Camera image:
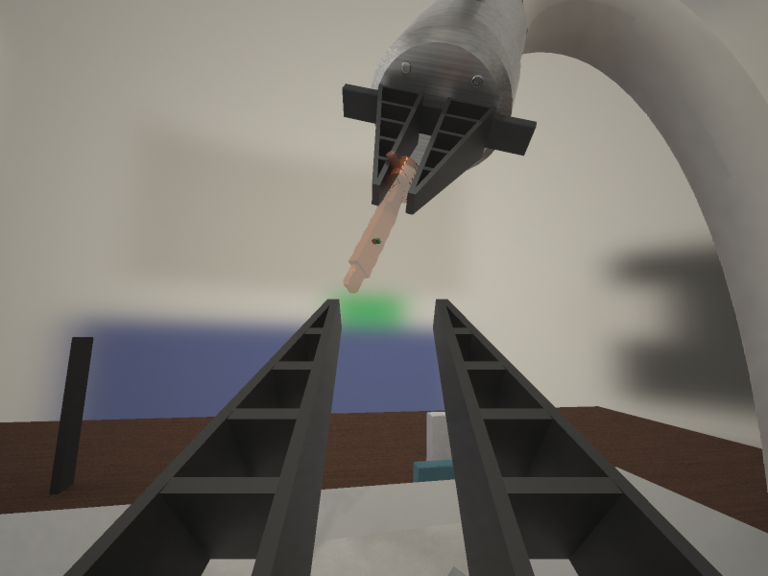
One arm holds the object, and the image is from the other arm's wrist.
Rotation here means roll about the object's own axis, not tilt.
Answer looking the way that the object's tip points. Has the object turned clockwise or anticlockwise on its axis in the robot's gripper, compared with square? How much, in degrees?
30° clockwise
